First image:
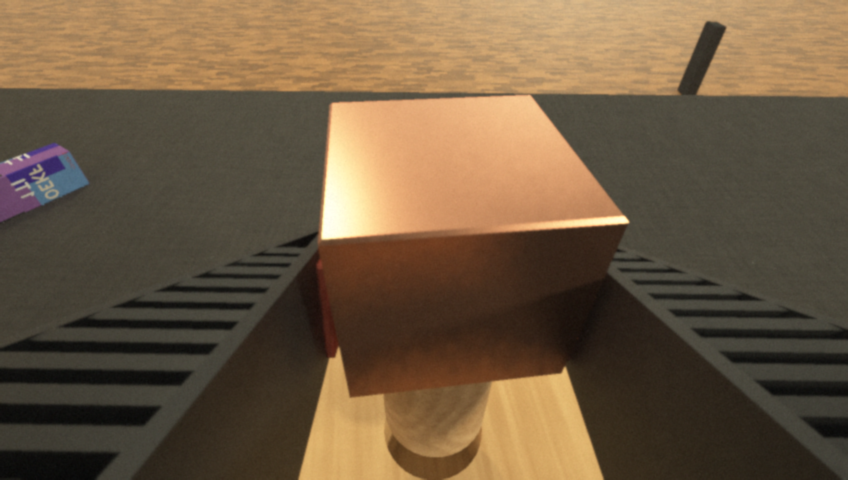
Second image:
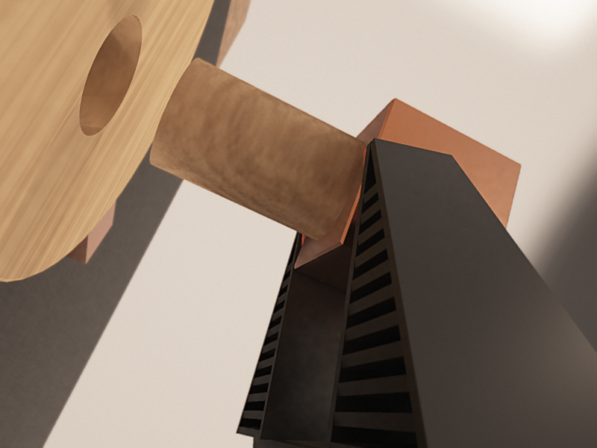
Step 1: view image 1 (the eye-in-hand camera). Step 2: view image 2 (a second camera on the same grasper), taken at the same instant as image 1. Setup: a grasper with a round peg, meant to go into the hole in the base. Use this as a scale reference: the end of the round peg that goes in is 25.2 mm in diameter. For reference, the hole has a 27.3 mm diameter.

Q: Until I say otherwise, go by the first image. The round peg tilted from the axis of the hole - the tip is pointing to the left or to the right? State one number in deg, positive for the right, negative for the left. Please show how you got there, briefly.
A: Tip at [434, 405]
50 mm back along its center line: [443, 267]
If it were straight, that would be at [441, 267]
The difference has a component of 2.1 px to the right
At about 5.73 px/mm, that's 2.1 / 5.73 = 0.4 mm
Its rear end leans asin(0.4 / 50) = 0° that way
Answer: 0
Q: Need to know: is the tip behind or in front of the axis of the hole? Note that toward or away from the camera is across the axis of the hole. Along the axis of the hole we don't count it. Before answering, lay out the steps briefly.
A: The first image: tip at [434, 405], hole at [432, 427]
The second image: tip at [175, 112], hole at [113, 77]
Let g be the gap along the axis, d the offset away from the first image's camera, and s the offset to the right in the first image
s ≈ 0.1 mm
In the first image it looks 5.1 mm out along the axis: 0.41 g + 0.91 d = 5.1
In the second image it looks 14.0 mm out along the axis: 0.95 g + 0.18 d + 0.24 s = 14.0
Solving: g = 14.9 mm, d = -1.1 mm
Answer: In front
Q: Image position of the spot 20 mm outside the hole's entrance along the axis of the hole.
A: [434, 391]
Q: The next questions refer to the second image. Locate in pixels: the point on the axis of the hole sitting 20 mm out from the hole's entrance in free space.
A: [199, 119]
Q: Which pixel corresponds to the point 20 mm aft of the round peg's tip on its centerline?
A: [259, 152]
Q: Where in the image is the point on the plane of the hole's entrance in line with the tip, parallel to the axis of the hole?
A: [110, 81]
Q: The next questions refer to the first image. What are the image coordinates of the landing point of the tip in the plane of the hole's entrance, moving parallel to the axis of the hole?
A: [433, 430]
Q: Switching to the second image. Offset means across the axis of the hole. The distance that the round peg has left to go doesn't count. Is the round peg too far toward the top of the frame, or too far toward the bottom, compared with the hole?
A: Too far toward the bottom
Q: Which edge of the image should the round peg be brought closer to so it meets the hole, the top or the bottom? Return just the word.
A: top
